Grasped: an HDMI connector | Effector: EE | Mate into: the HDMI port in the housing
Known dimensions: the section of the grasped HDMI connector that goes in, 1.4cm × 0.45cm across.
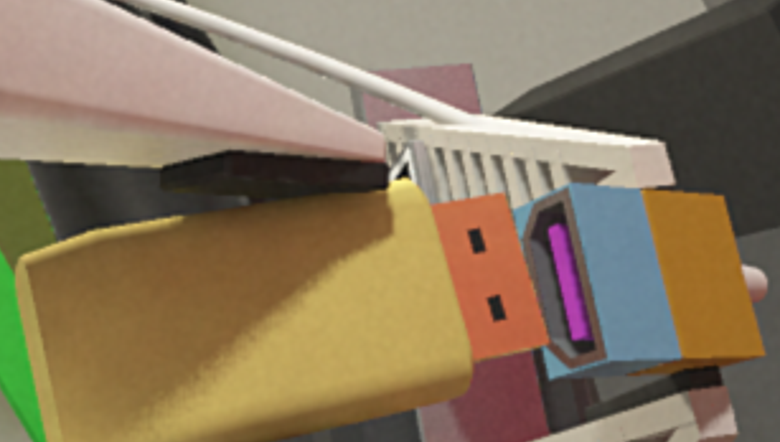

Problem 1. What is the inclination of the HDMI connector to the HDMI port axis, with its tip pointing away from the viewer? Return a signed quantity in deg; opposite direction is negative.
-14
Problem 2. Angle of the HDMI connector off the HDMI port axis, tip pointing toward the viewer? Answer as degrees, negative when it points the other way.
14
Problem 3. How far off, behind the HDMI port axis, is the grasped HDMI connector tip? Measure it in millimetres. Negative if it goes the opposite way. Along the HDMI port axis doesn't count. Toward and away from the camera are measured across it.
-2.4
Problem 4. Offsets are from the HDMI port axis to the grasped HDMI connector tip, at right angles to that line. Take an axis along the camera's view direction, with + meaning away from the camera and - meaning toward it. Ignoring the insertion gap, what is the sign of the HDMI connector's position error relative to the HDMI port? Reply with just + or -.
-
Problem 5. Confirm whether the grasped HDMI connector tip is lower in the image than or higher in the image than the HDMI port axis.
higher
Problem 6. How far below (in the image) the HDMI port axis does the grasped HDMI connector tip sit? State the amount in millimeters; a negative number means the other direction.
-0.8
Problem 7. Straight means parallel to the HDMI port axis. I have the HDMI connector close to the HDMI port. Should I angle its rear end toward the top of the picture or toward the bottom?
Top
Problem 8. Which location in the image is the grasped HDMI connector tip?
(516, 272)
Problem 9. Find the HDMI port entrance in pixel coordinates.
(559, 281)
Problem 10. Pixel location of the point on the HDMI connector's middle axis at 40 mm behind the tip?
(81, 359)
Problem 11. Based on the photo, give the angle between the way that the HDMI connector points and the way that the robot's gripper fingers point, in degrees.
18°
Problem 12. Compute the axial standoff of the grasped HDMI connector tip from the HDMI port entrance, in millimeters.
8.2 mm
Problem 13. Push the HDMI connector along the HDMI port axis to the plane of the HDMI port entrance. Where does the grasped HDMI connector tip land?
(579, 273)
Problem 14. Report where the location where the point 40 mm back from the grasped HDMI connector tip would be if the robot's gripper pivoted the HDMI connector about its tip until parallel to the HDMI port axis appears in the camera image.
(114, 262)
